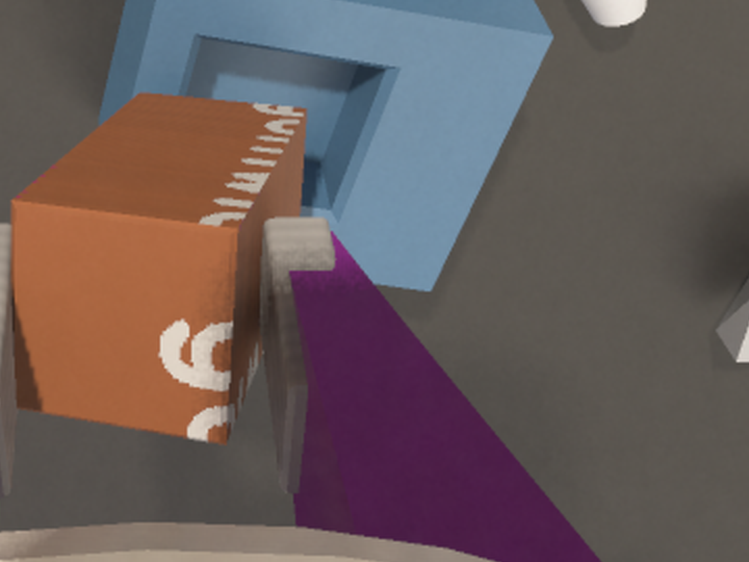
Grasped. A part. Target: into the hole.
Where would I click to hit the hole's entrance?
[270, 134]
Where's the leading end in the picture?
[219, 179]
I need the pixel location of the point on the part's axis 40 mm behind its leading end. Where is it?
[118, 323]
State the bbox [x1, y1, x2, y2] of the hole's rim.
[161, 44, 388, 216]
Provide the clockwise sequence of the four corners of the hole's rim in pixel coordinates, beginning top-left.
[202, 44], [388, 74], [332, 216], [161, 190]
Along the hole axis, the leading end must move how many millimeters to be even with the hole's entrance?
6.7 mm
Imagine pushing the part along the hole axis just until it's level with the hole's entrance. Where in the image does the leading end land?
[215, 143]
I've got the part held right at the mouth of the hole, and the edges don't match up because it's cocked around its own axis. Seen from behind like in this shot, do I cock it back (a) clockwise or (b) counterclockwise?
a
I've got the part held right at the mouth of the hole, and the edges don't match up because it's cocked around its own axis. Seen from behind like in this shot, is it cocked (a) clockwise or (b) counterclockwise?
b
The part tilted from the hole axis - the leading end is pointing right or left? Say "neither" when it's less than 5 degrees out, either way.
right
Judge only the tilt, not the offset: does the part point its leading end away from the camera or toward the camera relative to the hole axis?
away
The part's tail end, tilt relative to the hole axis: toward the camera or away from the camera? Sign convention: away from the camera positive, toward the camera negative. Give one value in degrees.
-24
